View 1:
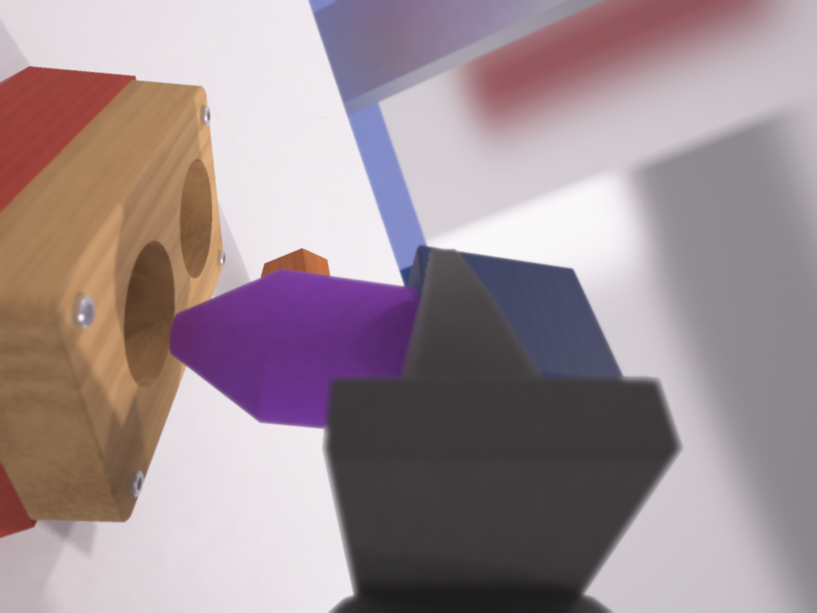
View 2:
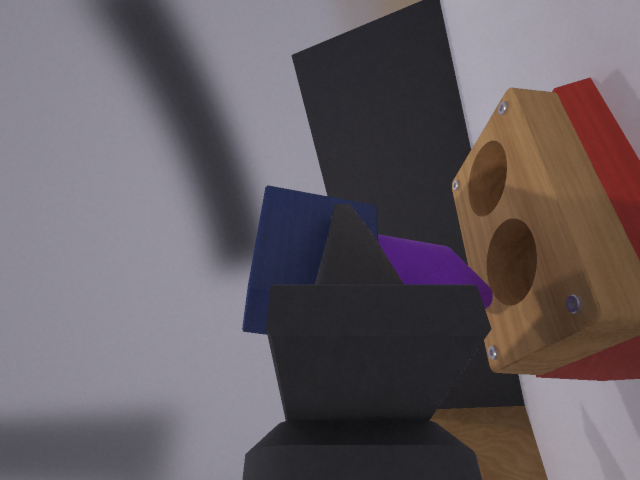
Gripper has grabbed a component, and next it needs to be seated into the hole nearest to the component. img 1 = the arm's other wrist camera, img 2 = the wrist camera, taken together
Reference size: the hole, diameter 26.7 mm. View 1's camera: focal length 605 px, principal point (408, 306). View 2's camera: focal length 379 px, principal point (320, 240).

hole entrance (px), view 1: (152, 314)
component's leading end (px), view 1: (174, 333)
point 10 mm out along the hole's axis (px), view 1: (208, 317)
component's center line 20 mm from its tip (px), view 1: (296, 347)
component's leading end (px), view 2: (485, 297)
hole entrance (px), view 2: (508, 261)
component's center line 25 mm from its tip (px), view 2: (407, 284)
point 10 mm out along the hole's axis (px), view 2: (477, 259)
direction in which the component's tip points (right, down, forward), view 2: [0.98, 0.16, 0.15]
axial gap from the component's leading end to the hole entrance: 7 mm
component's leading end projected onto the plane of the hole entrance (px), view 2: (509, 298)
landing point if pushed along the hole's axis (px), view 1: (129, 331)
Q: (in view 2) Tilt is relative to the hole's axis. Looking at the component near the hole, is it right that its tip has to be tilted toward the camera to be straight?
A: Yes
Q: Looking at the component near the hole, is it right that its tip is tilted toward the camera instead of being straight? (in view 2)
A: No
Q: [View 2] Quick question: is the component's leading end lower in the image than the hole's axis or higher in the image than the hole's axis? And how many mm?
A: 11 mm lower
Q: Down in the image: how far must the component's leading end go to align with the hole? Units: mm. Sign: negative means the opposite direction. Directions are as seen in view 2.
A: -11
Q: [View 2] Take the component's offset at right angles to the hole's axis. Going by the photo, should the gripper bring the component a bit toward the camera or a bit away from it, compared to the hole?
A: A bit away from the camera, 1 mm.
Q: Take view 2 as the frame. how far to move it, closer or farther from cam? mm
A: farther, 1 mm
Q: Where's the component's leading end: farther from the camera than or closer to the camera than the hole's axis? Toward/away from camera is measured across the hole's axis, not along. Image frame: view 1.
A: closer
